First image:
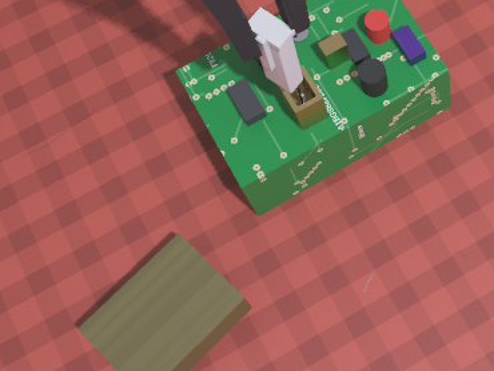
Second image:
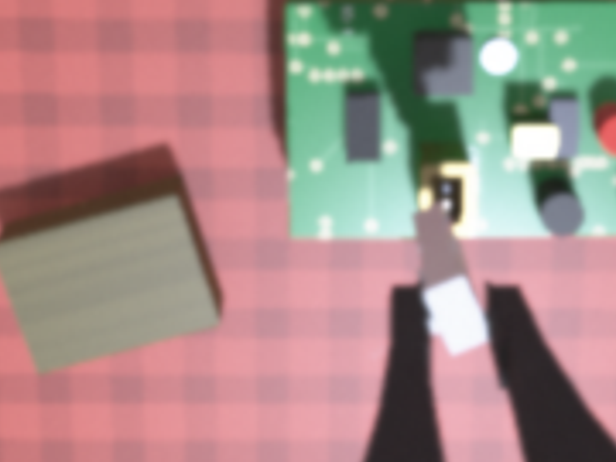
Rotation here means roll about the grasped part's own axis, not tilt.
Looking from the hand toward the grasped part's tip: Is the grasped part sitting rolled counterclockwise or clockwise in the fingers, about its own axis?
Counterclockwise
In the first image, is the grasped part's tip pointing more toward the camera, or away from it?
Away
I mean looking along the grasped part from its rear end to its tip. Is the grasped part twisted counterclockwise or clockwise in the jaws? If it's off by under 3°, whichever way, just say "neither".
Counterclockwise
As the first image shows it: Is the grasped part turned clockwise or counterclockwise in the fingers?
Counterclockwise
